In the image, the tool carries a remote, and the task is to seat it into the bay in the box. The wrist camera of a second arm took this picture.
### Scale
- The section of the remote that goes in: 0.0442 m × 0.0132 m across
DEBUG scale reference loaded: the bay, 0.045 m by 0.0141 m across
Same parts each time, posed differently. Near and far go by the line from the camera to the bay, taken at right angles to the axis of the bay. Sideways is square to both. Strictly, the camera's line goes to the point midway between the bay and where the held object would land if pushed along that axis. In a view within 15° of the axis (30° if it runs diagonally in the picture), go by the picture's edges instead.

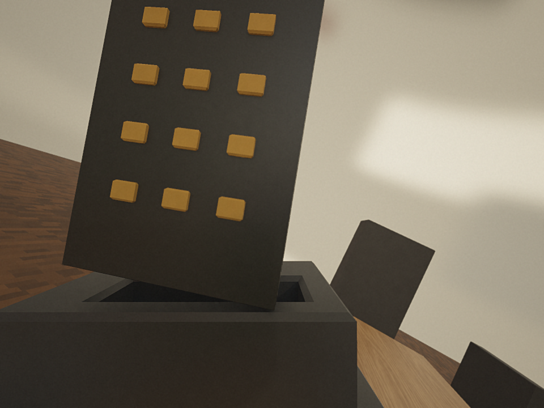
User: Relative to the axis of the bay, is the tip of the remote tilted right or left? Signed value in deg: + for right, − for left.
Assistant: -9
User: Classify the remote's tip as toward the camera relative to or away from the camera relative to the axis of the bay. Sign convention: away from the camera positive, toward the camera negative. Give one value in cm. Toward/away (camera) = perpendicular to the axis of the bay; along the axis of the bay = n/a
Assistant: -0.23
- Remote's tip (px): (179, 276)

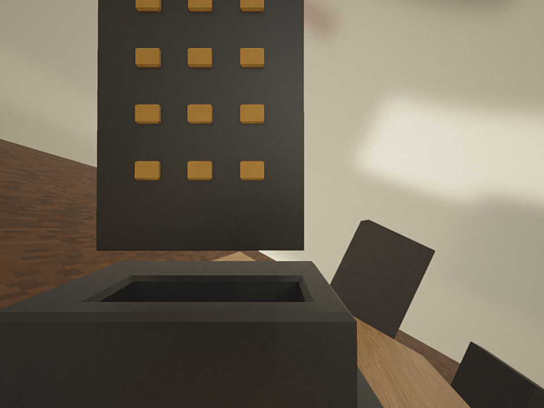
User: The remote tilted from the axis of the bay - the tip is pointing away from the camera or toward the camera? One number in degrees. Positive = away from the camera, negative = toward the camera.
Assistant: 0
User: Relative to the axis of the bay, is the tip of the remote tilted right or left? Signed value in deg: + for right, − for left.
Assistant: 0
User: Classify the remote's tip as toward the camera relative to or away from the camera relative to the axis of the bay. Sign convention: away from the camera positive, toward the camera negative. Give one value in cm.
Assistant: 0.00
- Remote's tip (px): (208, 244)

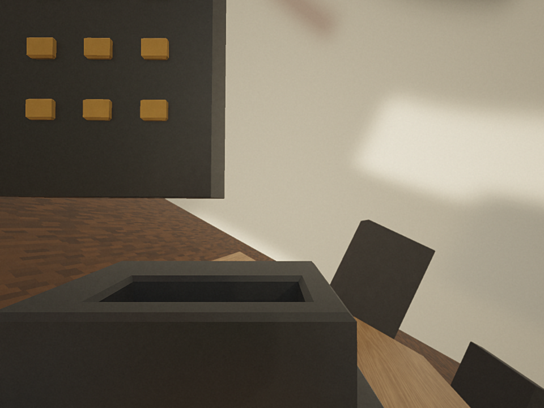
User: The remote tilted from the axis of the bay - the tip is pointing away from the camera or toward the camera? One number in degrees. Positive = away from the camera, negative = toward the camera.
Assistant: 0
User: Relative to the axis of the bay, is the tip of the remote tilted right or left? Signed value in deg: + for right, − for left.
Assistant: 0
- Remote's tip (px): (120, 197)

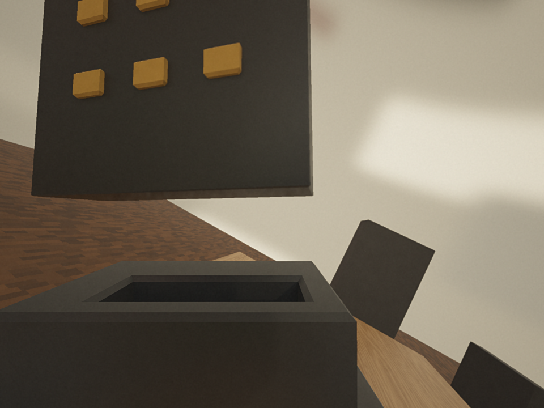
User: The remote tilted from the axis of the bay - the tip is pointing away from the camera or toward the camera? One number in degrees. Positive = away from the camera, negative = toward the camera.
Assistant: -3
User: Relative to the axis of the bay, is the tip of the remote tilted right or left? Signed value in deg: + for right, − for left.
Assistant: -1
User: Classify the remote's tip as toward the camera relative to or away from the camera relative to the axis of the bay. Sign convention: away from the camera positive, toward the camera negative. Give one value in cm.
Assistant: -1.56
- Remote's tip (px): (178, 196)

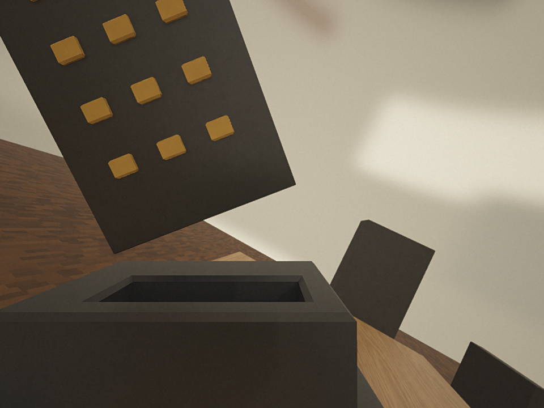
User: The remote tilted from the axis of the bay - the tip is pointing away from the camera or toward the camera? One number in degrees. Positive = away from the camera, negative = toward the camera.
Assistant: 4
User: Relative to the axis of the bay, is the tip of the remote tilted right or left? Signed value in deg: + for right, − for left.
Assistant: 23
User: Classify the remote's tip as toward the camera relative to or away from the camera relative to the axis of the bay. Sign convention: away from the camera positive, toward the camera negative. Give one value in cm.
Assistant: 0.25
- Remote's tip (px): (211, 214)

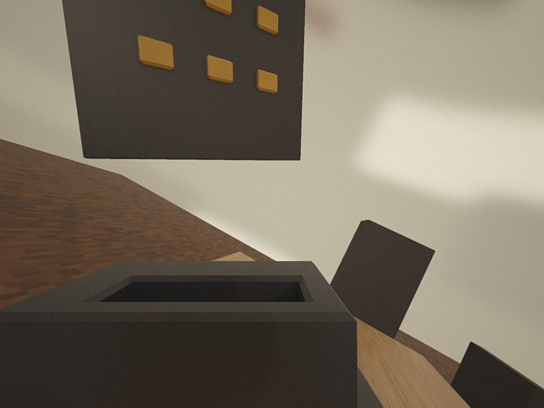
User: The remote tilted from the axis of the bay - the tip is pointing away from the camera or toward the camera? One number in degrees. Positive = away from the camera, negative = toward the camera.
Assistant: 10
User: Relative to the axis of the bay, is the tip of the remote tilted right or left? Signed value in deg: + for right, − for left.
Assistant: 2
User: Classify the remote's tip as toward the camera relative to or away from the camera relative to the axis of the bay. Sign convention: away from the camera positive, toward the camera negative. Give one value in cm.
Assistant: -0.29
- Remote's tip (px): (210, 159)
